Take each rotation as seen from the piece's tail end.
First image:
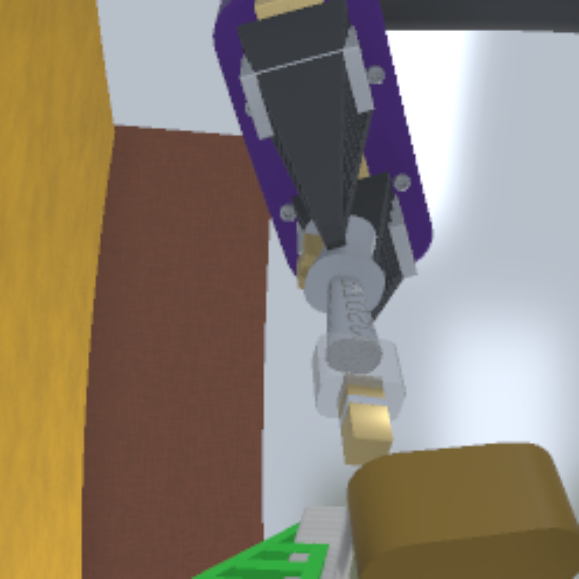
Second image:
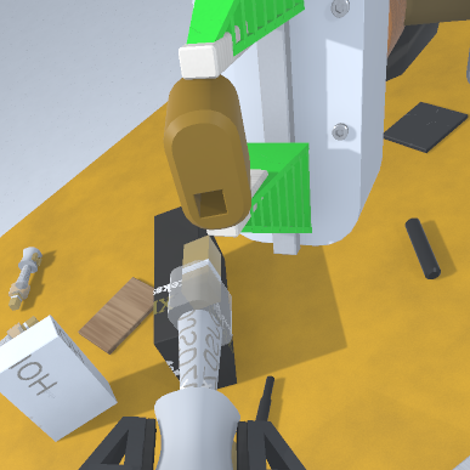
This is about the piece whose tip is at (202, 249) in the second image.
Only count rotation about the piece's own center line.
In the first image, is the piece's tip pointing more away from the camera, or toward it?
toward

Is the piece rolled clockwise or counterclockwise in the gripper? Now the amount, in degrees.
28.7° counterclockwise
